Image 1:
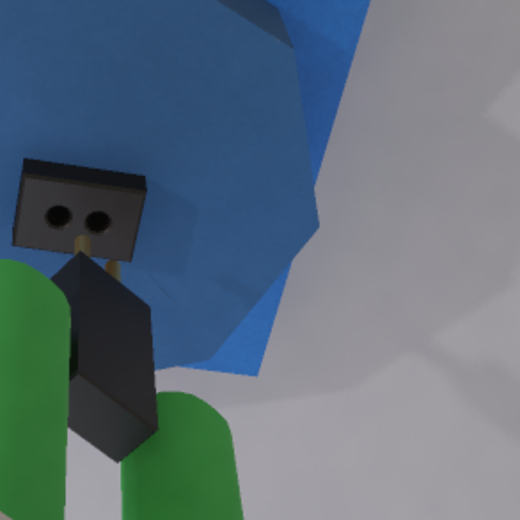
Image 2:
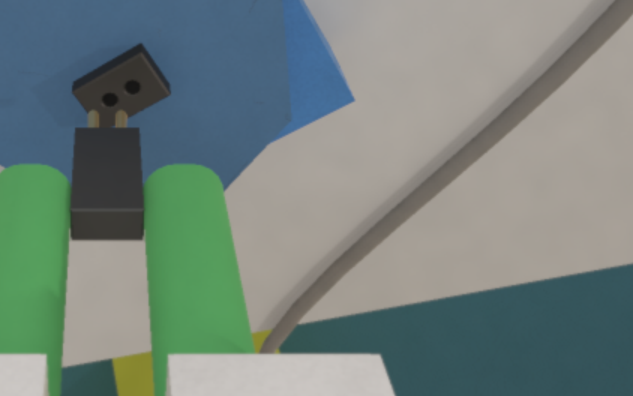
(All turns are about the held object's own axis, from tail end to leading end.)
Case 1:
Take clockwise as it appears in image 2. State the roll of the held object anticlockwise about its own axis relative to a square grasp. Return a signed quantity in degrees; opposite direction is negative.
0

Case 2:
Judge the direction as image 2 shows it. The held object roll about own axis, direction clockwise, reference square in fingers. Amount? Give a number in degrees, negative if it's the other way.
0
